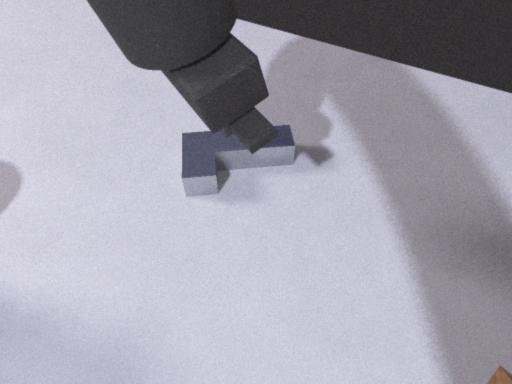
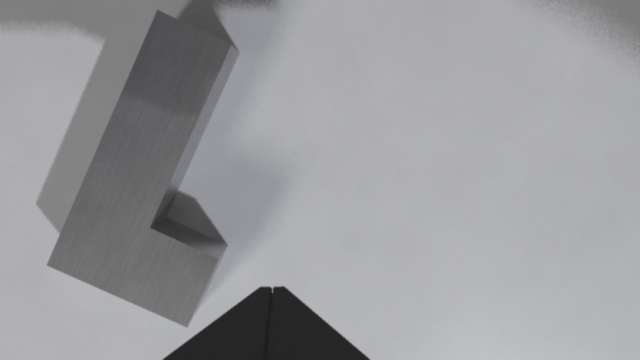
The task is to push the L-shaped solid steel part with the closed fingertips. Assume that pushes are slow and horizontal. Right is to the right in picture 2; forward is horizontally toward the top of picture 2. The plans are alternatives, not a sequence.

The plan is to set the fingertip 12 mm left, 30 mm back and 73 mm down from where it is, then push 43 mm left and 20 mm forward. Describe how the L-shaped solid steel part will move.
It slides, and turns clockwise by about 25° (seen from above).

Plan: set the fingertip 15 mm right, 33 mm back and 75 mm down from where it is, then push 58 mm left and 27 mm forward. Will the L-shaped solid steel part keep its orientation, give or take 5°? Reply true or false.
false

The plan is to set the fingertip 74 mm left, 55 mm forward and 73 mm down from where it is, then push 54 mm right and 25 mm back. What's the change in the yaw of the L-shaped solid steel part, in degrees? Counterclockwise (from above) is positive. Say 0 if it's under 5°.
-51
